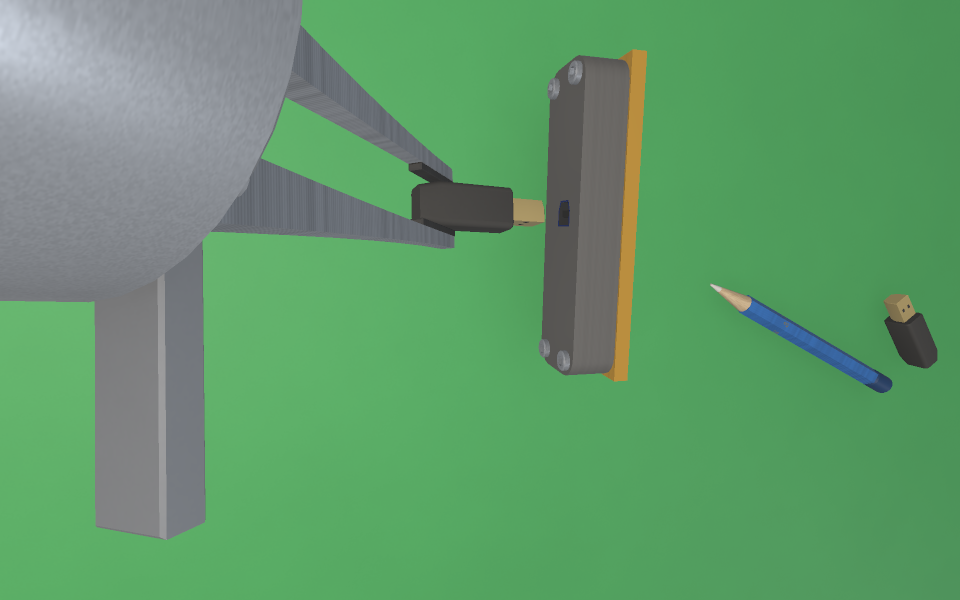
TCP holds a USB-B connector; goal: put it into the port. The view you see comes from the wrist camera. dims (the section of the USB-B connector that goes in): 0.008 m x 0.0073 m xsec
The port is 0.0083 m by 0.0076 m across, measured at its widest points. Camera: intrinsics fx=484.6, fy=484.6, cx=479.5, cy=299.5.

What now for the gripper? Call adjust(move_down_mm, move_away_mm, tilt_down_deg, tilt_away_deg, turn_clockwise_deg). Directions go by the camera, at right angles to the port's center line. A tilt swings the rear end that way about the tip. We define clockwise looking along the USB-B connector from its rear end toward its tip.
adjust(-0.2, 0.5, 2, 11, 10)
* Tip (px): (538, 213)
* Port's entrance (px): (564, 213)
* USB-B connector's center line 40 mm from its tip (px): (421, 204)
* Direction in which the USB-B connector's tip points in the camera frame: [0.91, -0.01, 0.42]
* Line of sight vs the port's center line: 67°
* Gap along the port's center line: 9.3 mm
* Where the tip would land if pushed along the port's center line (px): (564, 214)
